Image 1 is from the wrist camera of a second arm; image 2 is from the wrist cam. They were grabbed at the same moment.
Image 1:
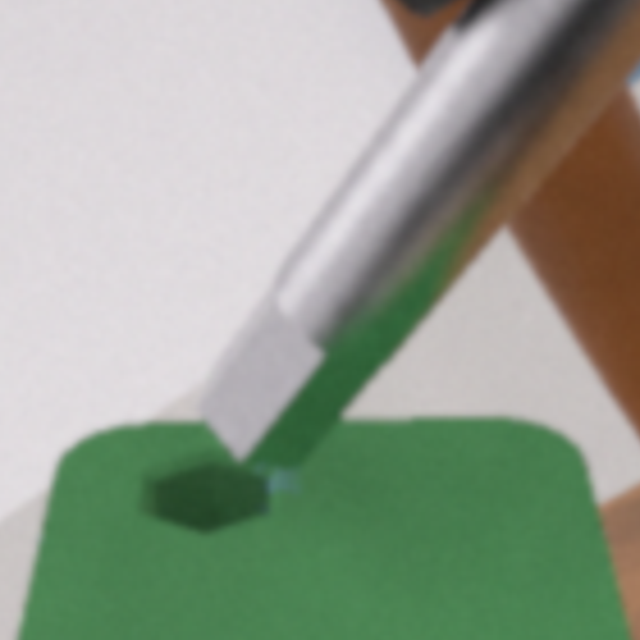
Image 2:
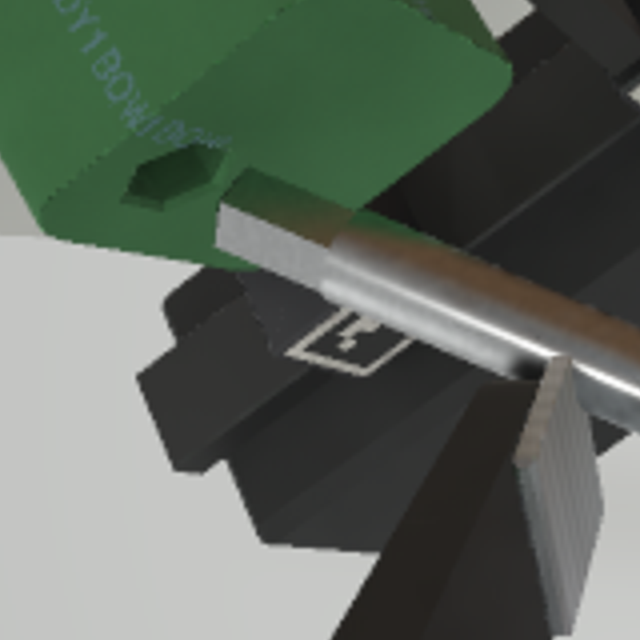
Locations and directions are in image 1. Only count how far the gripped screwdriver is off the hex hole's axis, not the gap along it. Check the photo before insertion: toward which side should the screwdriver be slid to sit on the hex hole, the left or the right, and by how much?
The left, 2.8 mm
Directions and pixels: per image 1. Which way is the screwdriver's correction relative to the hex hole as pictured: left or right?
Left
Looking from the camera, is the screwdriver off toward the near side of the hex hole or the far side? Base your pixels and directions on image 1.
Near side
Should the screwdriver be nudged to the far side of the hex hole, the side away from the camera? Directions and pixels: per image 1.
Yes
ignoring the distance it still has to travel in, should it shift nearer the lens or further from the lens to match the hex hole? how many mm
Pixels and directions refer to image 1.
further from the lens, 0.8 mm
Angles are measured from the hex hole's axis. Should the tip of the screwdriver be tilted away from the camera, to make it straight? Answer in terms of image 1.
No
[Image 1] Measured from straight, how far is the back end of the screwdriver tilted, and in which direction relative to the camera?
16.0°, toward the camera
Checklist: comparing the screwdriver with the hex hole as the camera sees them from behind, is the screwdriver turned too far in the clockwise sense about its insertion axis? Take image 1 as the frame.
Yes
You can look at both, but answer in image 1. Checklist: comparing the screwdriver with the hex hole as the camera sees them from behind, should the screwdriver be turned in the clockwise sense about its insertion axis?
No
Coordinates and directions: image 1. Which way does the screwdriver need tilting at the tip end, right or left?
Right
